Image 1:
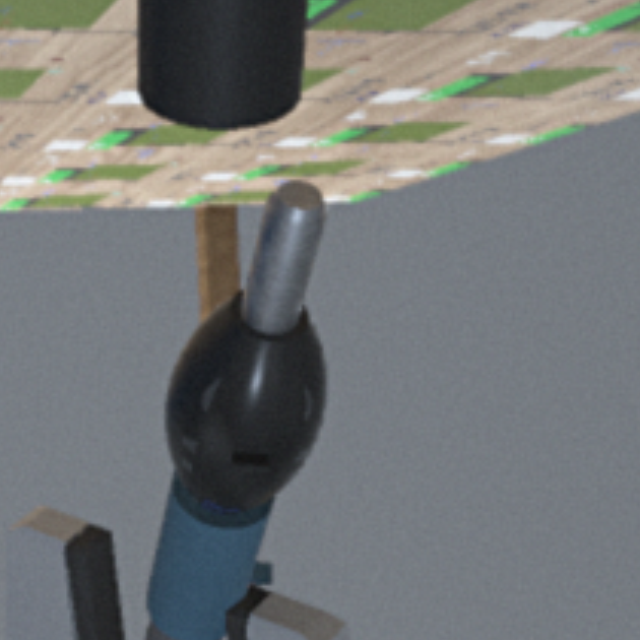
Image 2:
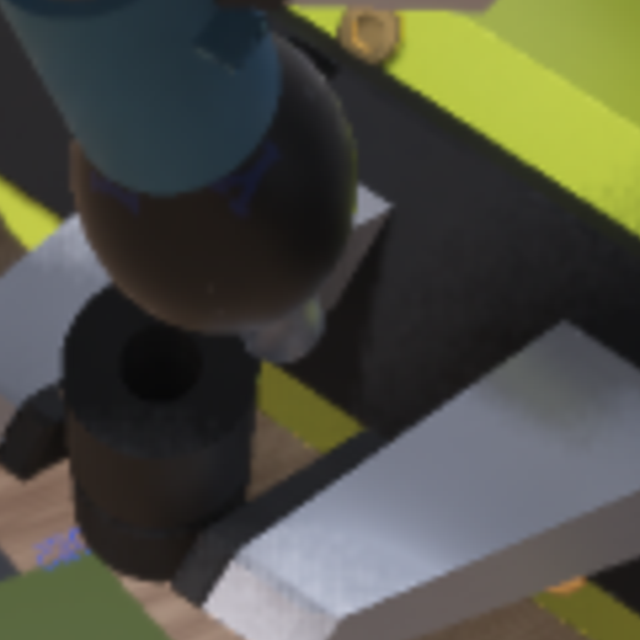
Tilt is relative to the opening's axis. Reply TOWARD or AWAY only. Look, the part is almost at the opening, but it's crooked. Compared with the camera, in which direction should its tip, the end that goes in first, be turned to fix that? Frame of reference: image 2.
TOWARD
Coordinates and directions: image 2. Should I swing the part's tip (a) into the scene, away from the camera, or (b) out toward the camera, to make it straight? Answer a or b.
b
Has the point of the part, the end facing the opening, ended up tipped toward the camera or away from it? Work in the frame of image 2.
Away from it
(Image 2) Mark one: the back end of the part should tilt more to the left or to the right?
right
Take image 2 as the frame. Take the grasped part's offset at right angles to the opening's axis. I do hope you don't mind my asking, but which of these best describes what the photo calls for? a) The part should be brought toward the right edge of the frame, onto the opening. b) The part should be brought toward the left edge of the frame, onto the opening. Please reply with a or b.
b
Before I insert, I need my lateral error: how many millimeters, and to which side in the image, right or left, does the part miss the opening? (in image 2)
6.1 mm, right
